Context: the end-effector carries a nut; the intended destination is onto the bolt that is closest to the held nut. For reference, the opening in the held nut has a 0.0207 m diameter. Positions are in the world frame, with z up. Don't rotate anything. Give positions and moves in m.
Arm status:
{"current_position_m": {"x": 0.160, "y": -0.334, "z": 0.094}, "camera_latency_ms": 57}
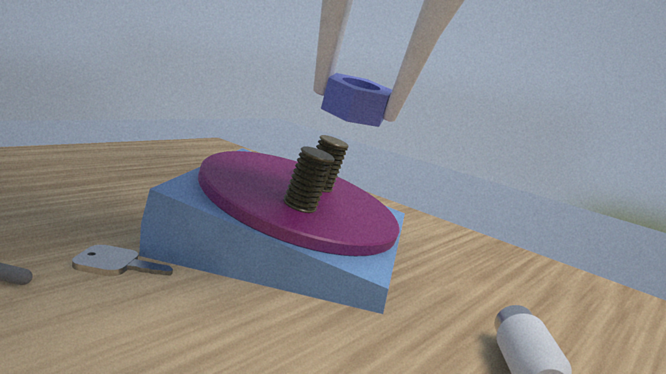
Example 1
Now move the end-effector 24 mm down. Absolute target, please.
{"x": 0.160, "y": -0.334, "z": 0.070}
